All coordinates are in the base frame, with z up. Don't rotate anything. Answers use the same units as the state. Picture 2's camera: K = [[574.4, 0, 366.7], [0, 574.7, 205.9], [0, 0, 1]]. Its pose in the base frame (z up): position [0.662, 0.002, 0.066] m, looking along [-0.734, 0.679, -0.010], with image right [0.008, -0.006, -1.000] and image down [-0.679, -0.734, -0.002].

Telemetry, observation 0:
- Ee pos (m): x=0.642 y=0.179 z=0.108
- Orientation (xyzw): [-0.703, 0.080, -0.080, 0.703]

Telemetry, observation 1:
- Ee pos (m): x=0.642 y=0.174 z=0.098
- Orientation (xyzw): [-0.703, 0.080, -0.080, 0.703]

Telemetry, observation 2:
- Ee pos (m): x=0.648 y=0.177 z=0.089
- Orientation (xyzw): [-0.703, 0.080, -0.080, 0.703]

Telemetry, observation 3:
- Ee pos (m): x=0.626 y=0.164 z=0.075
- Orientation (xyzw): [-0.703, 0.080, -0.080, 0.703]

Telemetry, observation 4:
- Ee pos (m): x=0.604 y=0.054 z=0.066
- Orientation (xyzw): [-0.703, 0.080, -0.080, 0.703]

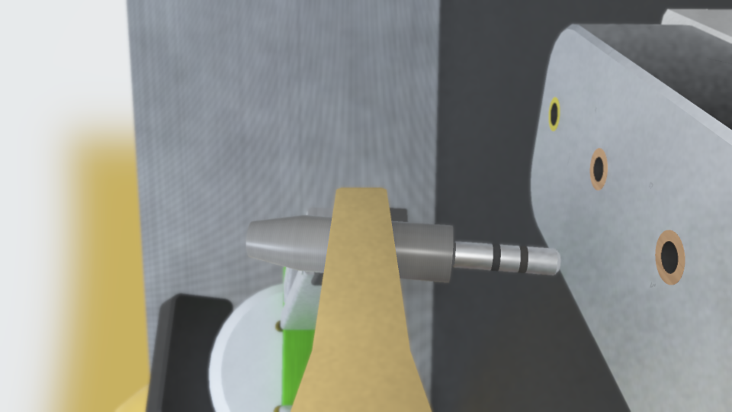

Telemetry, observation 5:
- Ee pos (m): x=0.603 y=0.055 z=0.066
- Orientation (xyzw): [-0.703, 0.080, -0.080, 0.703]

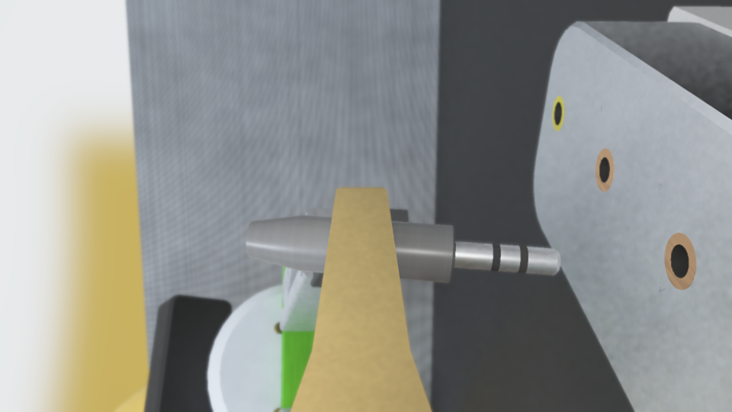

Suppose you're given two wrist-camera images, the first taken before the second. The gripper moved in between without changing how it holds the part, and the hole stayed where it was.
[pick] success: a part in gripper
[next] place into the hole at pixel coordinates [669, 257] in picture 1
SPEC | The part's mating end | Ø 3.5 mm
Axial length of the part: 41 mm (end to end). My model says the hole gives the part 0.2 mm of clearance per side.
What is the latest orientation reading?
[-0.703, 0.080, -0.080, 0.703]
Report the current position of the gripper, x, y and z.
x=0.603 y=0.055 z=0.066
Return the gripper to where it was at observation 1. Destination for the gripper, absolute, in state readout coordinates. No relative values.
x=0.642 y=0.174 z=0.098
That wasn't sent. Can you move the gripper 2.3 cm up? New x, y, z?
x=0.603 y=0.055 z=0.089
